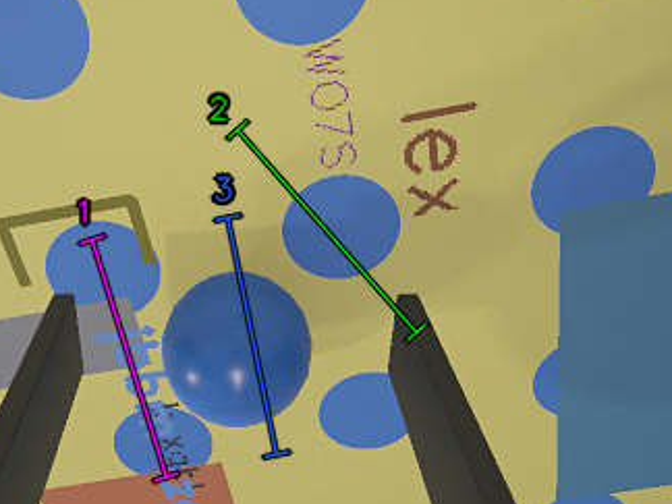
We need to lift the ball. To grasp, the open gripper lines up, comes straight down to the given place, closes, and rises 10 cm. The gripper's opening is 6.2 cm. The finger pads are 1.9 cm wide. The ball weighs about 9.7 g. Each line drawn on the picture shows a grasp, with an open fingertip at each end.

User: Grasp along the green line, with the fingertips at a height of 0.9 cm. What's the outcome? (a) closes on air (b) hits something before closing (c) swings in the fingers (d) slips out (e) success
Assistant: a
